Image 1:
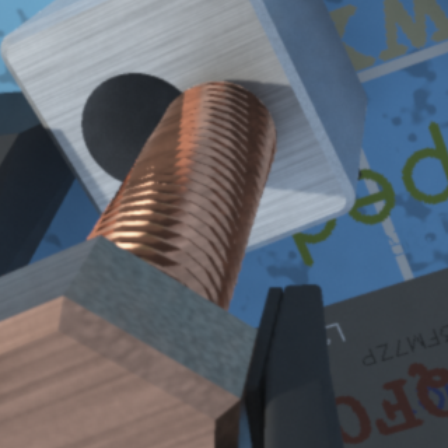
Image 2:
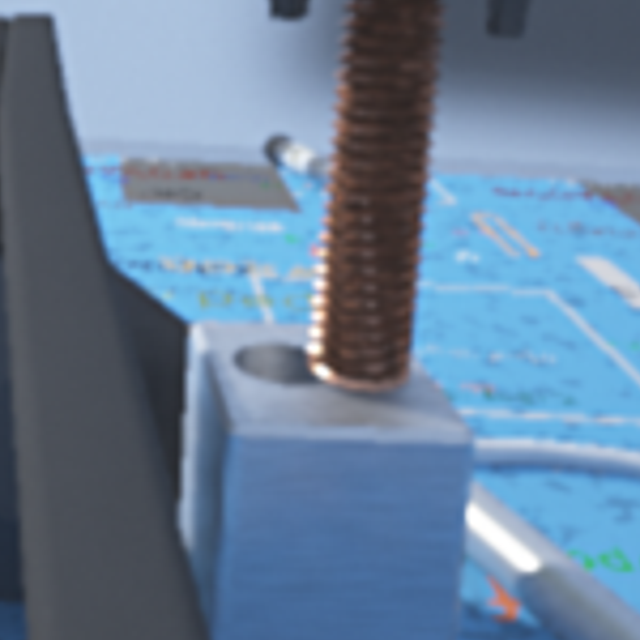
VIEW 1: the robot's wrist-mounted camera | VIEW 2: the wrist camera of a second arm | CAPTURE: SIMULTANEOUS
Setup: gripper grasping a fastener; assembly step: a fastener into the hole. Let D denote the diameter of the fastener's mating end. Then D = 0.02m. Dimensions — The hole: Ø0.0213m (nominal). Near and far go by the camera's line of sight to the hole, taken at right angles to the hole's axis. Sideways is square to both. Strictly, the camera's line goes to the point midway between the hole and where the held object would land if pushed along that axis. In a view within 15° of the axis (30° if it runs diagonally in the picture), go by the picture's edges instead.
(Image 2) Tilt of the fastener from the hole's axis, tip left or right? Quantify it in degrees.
1° left
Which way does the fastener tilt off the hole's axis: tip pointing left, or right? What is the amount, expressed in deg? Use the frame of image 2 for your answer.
1° left
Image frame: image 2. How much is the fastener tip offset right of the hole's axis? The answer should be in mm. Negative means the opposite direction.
+14.1
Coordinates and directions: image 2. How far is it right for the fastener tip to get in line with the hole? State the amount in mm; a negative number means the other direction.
-14.1
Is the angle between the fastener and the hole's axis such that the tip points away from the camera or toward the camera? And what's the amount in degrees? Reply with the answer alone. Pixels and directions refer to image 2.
0°
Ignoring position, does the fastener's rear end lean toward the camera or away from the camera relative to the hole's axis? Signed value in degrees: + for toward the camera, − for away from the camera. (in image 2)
0
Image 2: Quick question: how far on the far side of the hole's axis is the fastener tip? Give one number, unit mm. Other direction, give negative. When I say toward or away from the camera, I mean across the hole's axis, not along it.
-1.9
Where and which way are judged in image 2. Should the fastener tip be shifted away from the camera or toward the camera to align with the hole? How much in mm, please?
1.9 mm away
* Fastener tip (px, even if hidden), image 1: (221, 134)
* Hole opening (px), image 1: (142, 132)
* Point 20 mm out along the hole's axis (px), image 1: (112, 175)
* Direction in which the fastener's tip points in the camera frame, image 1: [0.01, -0.49, 0.87]
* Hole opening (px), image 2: (285, 363)
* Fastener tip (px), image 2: (358, 371)
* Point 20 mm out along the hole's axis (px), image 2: (292, 266)
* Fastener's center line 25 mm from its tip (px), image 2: (371, 246)
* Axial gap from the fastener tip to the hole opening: 1.2 mm
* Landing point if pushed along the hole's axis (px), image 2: (358, 377)
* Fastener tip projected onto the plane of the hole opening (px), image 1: (222, 131)
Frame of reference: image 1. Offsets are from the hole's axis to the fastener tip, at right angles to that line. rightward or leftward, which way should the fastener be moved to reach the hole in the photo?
leftward
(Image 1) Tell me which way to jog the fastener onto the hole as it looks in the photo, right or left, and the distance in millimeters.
Left, 11.8 millimeters
